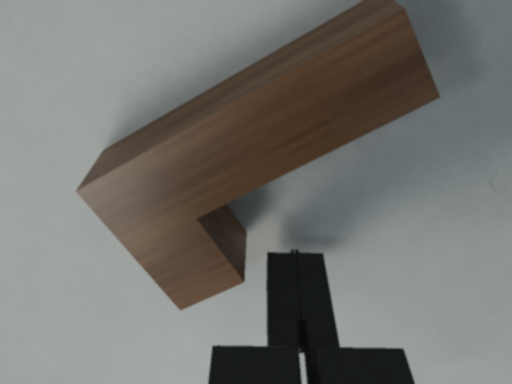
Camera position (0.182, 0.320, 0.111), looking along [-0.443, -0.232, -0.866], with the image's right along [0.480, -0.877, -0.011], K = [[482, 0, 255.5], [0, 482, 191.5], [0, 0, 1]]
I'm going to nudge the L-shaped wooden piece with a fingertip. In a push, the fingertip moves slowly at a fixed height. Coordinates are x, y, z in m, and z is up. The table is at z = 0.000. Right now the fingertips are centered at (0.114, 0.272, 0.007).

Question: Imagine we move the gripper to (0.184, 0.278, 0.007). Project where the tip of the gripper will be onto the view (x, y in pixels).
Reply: (447, 16)

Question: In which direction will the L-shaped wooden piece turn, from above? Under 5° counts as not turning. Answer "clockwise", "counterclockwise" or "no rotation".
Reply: counterclockwise

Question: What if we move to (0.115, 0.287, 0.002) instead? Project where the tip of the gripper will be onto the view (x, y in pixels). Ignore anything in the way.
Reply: (249, 229)
